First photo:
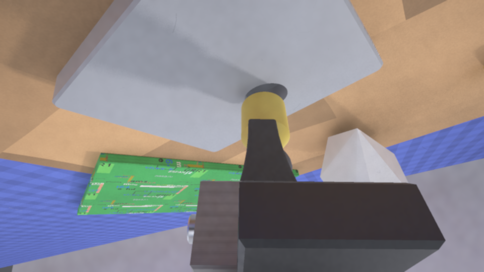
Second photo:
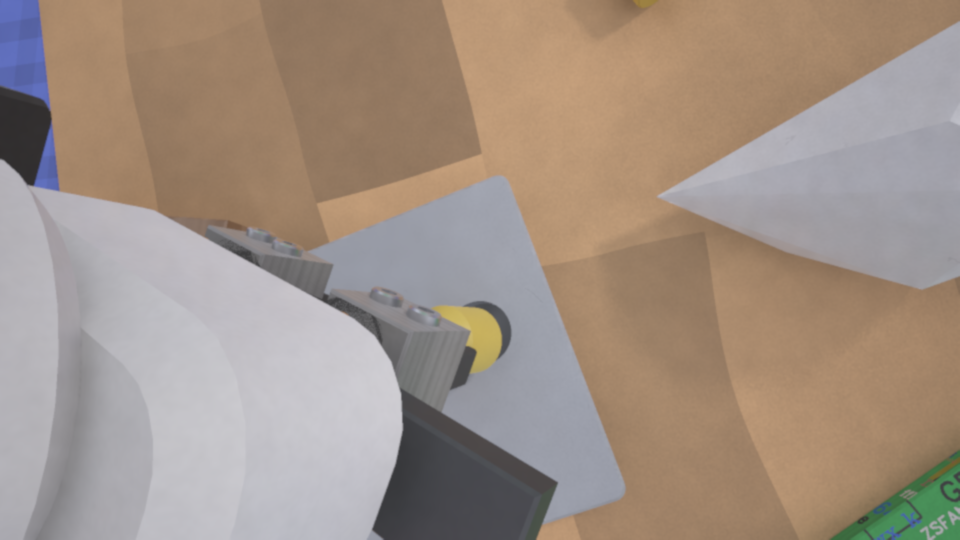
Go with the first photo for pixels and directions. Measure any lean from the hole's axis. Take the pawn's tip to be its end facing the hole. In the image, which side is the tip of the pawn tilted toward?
Right

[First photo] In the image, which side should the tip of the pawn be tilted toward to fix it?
Left

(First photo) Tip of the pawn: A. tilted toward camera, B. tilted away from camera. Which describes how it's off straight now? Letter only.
B

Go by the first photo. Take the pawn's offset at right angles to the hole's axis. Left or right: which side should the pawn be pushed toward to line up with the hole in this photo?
right

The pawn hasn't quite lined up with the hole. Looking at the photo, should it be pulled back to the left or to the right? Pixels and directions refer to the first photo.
It should be pulled back to the right.
